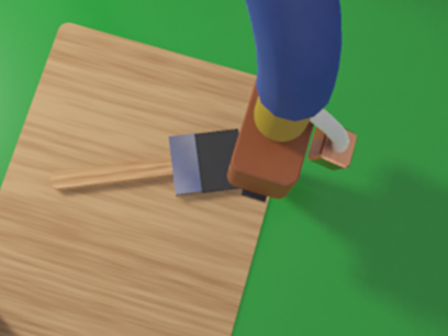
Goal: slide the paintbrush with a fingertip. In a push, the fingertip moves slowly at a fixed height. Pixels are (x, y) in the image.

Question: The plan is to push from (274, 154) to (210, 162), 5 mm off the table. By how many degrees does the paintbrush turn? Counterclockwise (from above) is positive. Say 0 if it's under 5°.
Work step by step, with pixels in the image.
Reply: In the image, it goes mostly left.
The center of mass is at (172, 166).
The push's line passes through the center of mass.
Pushing left, through the center of mass, slides it with almost no turn.
Answer: 0
